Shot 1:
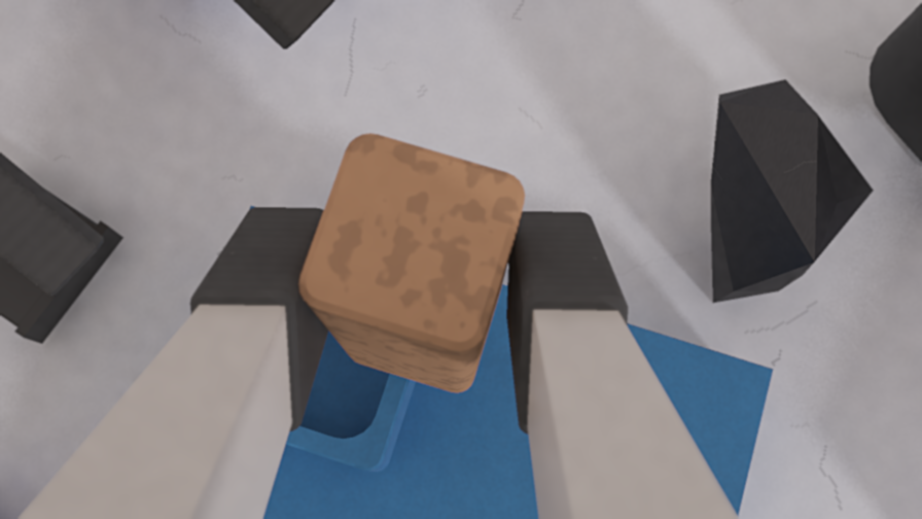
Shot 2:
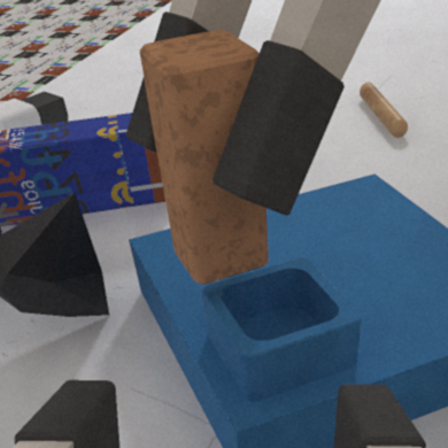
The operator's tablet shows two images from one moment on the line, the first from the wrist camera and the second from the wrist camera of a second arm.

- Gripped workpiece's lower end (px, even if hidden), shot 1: (425, 316)
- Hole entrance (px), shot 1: (316, 347)
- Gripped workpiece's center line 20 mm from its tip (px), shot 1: (420, 287)
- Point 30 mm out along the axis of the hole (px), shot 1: (280, 310)
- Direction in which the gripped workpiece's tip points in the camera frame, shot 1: [-0.01, 0.23, 0.97]
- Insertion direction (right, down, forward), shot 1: [-0.01, 0.23, 0.97]
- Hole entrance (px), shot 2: (278, 302)
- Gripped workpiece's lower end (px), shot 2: (220, 257)
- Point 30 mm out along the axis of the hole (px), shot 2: (275, 177)
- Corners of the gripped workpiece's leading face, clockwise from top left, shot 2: (175, 250), (239, 232), (268, 265), (200, 286)
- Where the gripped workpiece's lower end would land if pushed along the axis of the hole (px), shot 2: (223, 280)
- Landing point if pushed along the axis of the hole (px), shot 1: (426, 323)
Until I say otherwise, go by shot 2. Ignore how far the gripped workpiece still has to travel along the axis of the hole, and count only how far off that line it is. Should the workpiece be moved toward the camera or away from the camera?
toward the camera
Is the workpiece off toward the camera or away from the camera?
away from the camera
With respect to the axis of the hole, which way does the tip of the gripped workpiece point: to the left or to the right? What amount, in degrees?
0°
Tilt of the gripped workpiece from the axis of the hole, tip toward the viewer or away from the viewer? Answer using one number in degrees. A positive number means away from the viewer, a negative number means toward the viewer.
0
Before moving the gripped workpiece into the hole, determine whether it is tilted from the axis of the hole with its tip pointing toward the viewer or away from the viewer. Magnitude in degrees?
0°
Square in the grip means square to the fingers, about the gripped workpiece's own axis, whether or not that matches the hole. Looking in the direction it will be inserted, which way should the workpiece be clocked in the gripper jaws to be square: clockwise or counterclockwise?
Counterclockwise
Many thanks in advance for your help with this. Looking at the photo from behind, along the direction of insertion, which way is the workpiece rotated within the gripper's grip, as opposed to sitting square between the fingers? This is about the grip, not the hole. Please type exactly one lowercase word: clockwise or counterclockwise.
clockwise
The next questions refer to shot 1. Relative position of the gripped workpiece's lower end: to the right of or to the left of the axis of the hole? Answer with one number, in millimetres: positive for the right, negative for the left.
16.3
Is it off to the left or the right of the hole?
right
